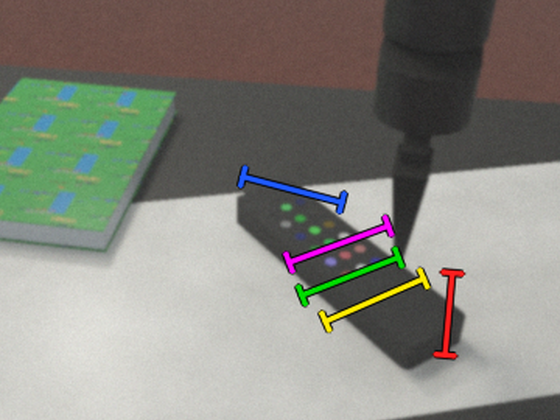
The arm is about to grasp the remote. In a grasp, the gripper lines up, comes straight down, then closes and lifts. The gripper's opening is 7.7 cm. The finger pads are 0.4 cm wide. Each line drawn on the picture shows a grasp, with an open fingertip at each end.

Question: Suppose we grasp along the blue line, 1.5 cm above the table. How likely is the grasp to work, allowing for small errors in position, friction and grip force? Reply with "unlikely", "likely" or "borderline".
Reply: unlikely
